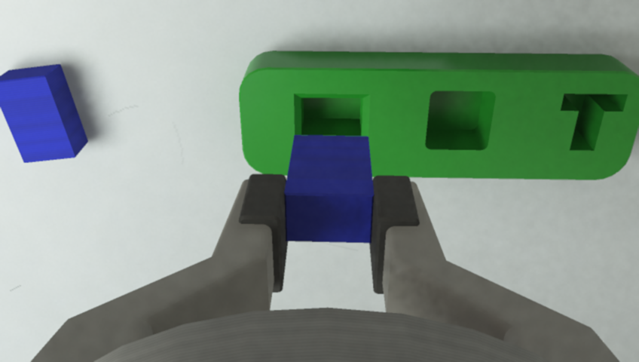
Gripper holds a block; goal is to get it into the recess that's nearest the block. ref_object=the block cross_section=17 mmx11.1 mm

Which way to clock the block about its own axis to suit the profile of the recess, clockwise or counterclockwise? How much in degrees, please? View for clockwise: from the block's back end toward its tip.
0°
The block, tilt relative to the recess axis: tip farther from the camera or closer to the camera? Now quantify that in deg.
Farther, 1°
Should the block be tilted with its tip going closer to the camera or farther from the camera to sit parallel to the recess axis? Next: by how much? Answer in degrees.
Closer, 1°
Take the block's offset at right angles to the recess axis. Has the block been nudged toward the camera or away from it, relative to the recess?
Toward it
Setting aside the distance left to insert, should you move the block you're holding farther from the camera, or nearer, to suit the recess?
Farther
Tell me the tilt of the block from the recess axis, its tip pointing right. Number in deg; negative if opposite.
0
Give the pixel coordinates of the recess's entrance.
(331, 119)
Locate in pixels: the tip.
(331, 156)
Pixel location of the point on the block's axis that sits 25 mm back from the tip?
(328, 213)
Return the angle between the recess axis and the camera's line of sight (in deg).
24°
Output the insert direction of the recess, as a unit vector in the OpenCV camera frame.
[0.03, -0.50, 0.87]
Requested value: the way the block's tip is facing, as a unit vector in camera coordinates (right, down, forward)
[0.03, -0.48, 0.88]
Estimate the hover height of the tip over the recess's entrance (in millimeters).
35 mm
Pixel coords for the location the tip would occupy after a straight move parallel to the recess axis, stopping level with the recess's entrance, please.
(332, 100)
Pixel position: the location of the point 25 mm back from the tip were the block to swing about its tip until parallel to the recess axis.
(329, 215)
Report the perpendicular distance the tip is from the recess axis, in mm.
6 mm
